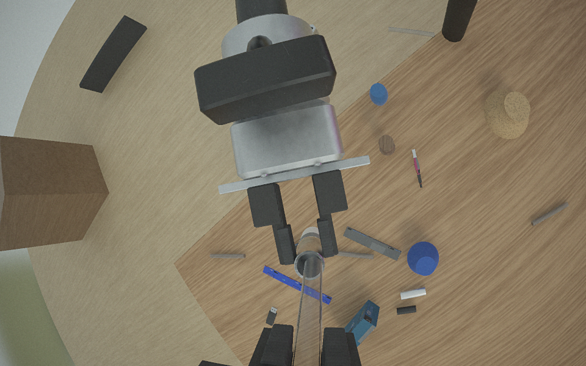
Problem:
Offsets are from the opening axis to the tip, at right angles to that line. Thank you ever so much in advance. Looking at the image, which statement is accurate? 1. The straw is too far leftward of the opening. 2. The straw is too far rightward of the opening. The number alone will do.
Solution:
2

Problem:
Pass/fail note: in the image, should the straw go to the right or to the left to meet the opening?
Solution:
To the left

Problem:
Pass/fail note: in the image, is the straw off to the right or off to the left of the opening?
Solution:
Off to the right

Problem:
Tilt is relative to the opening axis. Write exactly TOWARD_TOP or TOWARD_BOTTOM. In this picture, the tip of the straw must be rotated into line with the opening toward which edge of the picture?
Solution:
TOWARD_BOTTOM

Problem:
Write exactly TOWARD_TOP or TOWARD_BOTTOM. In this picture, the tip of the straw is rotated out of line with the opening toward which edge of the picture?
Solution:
TOWARD_TOP

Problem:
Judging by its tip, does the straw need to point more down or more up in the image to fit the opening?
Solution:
down

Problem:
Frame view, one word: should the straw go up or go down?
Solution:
down
